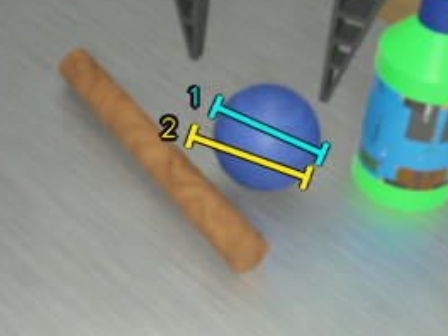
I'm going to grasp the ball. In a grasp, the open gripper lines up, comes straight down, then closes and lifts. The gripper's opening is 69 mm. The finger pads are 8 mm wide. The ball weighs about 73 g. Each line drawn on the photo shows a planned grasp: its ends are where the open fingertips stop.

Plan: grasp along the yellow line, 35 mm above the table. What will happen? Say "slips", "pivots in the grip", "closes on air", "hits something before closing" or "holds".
slips
